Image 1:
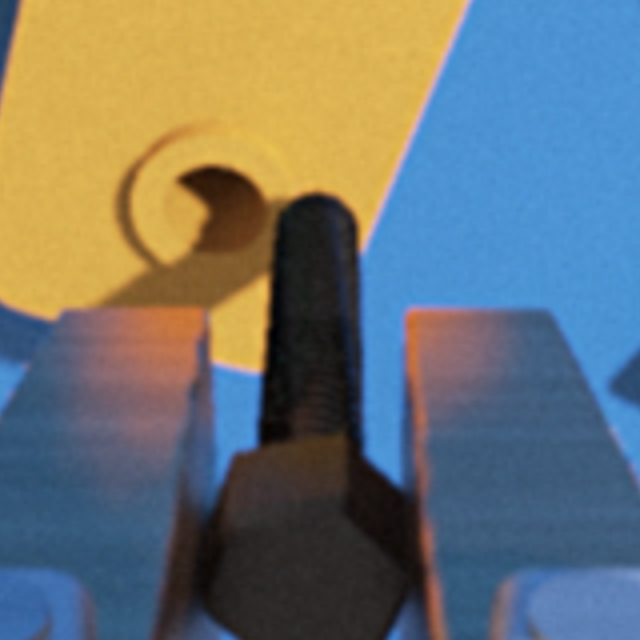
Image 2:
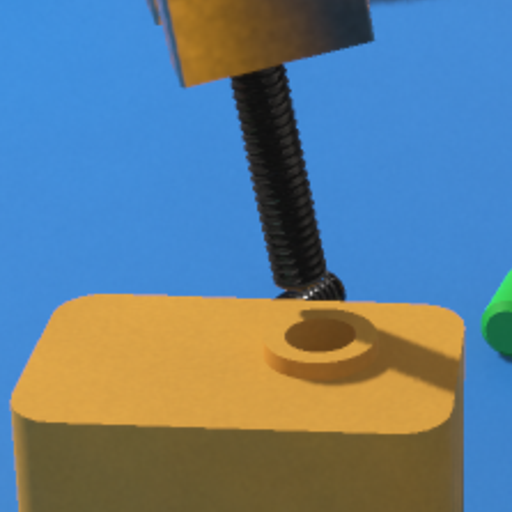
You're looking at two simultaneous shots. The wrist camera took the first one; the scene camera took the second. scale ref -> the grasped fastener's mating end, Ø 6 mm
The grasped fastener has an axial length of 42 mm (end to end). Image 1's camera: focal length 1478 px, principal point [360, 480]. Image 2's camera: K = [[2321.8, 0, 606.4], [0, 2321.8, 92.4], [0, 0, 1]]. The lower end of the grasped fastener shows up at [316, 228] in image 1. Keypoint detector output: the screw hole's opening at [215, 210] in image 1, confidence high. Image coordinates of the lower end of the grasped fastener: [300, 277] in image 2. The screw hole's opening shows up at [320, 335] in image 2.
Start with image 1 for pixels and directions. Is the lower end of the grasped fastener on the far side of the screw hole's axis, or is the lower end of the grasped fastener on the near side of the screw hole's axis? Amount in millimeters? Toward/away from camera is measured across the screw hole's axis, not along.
1.1 mm to the near side
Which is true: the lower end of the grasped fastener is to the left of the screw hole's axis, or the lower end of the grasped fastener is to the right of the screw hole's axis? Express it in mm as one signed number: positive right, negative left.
+7.1
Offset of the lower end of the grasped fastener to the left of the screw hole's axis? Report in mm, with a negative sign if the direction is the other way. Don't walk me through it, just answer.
-7.1
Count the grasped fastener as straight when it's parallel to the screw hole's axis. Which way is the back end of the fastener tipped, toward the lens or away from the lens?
Toward the lens
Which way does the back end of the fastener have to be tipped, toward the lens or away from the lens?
Away from the lens
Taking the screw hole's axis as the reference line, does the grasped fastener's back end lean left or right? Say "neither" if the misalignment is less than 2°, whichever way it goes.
neither
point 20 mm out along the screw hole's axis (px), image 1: [198, 386]
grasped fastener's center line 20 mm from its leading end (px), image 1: [312, 366]
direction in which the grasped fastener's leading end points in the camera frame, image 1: [-0.01, -0.54, 0.84]
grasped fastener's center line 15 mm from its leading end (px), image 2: [274, 153]
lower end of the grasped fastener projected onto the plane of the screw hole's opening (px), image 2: [301, 304]
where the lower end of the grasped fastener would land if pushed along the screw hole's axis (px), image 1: [316, 203]
